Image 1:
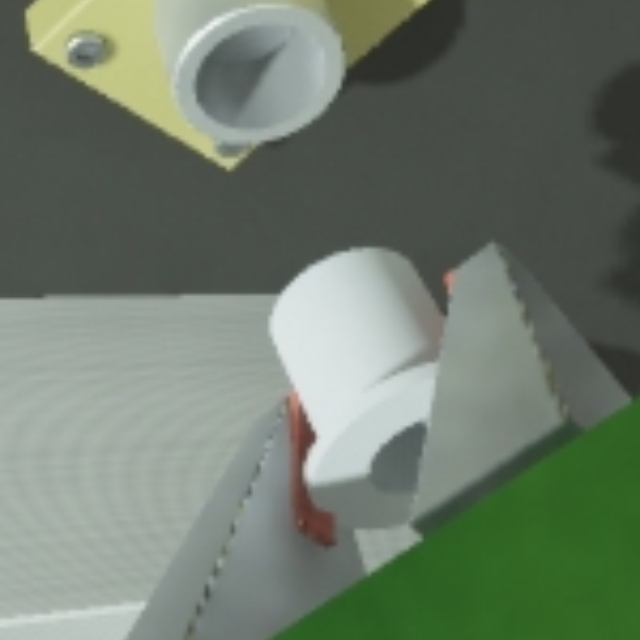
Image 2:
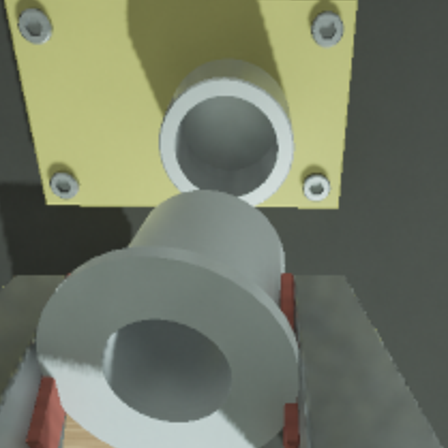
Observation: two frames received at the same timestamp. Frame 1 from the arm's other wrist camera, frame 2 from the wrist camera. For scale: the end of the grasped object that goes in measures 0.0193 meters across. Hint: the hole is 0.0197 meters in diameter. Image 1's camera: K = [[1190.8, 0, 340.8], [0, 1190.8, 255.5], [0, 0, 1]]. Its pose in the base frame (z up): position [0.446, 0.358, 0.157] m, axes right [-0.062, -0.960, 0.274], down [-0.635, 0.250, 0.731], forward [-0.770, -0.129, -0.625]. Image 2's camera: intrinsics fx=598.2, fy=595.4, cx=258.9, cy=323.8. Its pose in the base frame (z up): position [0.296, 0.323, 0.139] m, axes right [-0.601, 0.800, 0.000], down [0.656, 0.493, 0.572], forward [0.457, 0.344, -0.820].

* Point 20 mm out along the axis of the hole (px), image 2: [220, 189]
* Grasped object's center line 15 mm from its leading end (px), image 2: [185, 325]
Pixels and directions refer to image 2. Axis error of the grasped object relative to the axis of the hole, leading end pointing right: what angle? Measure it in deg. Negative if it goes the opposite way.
7
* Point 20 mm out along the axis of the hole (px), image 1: [295, 173]
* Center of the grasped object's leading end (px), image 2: [210, 260]
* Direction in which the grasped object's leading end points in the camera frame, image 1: [-0.36, -0.66, 0.66]
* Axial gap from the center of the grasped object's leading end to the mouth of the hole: 43.8 mm
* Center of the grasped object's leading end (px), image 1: [345, 307]
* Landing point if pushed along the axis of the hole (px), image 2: [225, 149]
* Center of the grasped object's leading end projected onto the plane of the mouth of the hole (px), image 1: [262, 78]
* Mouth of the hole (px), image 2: [226, 149]
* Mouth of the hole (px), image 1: [261, 78]
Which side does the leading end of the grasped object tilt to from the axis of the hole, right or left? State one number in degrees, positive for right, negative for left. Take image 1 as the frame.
-6
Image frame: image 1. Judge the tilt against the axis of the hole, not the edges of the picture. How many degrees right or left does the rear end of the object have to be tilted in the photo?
6° left.
